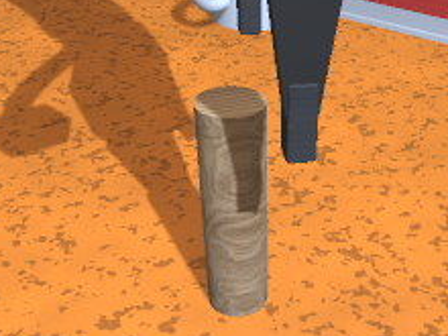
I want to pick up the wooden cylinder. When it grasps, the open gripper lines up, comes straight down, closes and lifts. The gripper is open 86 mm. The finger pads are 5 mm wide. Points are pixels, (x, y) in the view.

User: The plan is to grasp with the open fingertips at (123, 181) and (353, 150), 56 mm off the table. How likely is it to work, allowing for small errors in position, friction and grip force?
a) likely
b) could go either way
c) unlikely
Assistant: b
